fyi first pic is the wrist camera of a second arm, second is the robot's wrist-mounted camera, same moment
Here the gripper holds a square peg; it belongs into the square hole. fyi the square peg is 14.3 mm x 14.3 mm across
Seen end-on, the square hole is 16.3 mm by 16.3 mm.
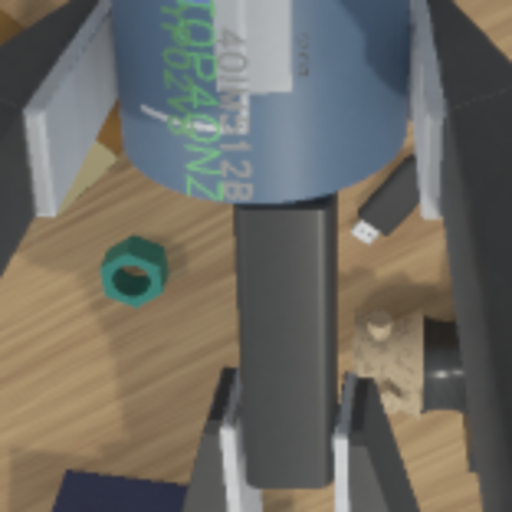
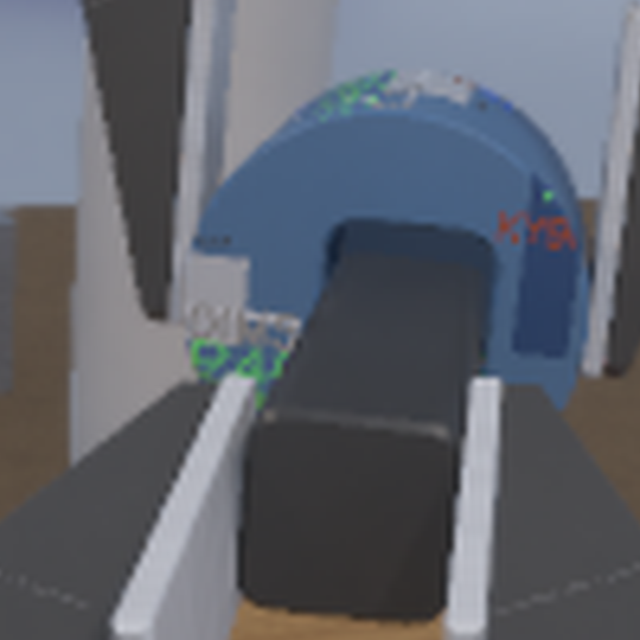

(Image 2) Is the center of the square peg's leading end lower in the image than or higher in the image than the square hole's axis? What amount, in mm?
Lower, 0.1 mm
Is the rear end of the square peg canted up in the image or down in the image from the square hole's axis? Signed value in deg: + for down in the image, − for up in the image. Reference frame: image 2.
0
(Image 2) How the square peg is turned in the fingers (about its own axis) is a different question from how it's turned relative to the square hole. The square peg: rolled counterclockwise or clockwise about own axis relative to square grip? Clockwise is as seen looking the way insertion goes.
Clockwise
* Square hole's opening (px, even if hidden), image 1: [280, 128]
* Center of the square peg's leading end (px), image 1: [286, 177]
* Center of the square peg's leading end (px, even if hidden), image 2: [407, 332]
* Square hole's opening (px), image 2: [405, 311]
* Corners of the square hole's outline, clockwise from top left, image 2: [328, 217], [499, 239], [480, 402], [312, 382]
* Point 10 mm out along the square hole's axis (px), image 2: [396, 336]
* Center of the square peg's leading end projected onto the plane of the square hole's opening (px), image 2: [413, 312]
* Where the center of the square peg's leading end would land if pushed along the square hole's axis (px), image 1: [285, 128]
